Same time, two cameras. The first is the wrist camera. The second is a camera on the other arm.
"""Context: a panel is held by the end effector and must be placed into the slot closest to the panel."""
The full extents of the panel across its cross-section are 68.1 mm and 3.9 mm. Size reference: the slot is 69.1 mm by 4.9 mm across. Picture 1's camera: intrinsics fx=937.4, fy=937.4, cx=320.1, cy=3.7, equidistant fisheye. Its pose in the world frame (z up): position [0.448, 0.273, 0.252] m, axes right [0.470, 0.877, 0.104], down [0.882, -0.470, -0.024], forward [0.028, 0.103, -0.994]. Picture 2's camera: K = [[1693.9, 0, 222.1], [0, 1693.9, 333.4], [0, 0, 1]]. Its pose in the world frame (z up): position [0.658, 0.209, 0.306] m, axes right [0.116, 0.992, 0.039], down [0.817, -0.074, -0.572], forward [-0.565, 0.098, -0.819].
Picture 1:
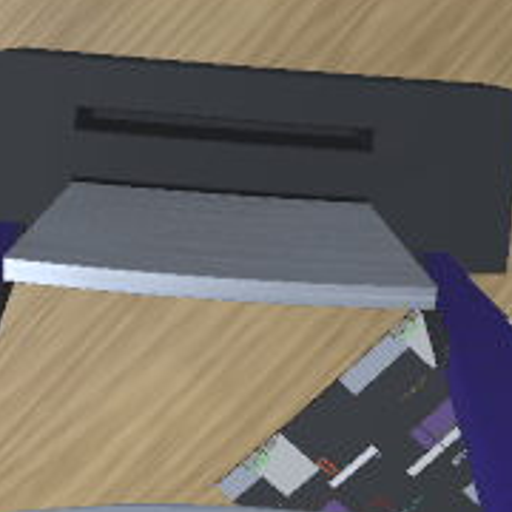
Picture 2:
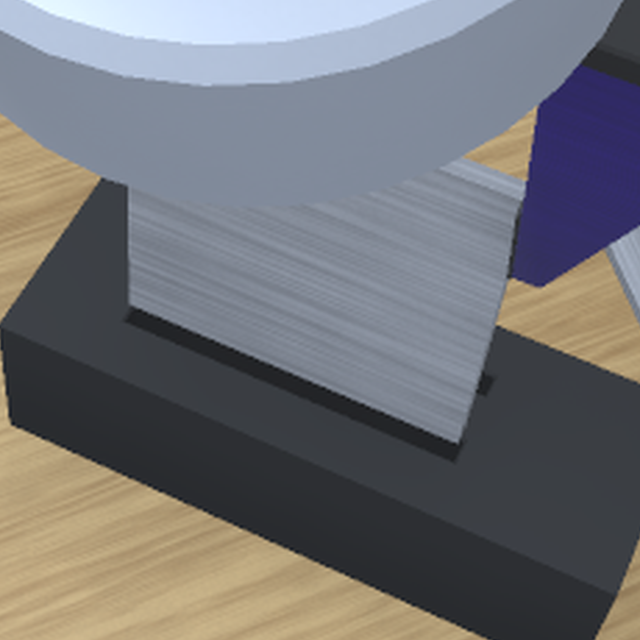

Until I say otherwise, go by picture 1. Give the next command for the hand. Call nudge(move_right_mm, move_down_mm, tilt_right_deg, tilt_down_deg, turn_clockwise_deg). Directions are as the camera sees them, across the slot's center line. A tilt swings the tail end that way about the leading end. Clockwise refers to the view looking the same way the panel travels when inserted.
nudge(0.0, 0.3, 0, 0, 0)
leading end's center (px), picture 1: [220, 202]
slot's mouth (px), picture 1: [220, 200]
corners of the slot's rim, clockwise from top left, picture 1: [73, 177], [368, 199], [366, 219], [72, 198]
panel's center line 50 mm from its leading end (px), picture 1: [220, 256]
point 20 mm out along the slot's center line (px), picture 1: [220, 217]
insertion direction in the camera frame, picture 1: [-0.10, 0.02, 0.99]
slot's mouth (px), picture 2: [291, 379]
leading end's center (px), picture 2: [293, 365]
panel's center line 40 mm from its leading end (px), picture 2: [310, 235]
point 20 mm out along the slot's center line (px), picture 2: [299, 318]
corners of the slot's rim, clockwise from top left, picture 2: [136, 302], [464, 440], [454, 460], [125, 320]
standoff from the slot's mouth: 4.3 mm
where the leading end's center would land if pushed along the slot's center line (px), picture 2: [292, 378]
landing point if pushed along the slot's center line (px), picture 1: [220, 198]
